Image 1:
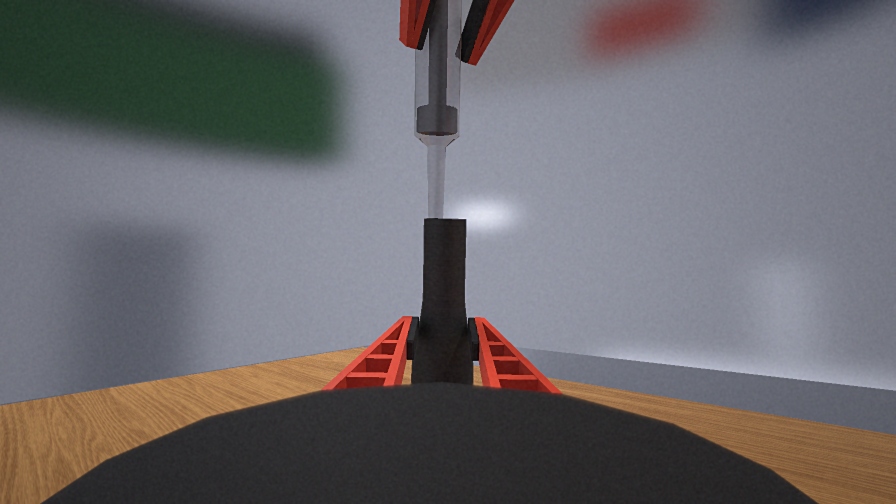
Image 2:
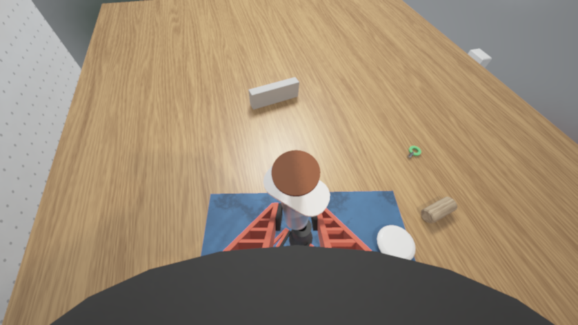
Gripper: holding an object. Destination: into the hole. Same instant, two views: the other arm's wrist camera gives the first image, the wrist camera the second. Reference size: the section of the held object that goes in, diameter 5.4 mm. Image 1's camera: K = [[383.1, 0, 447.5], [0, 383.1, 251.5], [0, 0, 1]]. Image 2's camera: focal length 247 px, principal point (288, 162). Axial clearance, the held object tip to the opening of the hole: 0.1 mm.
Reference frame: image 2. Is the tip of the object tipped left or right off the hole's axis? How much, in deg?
0°
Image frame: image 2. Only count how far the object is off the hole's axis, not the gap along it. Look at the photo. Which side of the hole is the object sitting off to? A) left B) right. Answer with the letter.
A
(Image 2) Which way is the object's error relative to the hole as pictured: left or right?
Left
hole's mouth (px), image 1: (445, 218)
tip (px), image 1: (435, 218)
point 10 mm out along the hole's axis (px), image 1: (445, 184)
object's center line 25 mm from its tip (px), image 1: (436, 129)
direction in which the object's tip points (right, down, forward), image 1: [-0.02, 0.99, 0.10]
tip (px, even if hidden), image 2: (296, 226)
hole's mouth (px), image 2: (301, 226)
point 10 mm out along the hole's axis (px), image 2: (302, 223)
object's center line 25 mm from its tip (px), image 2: (296, 217)
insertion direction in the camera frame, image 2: [0.03, 0.43, 0.90]
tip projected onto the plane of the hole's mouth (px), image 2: (296, 226)
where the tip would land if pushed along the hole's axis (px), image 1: (435, 218)
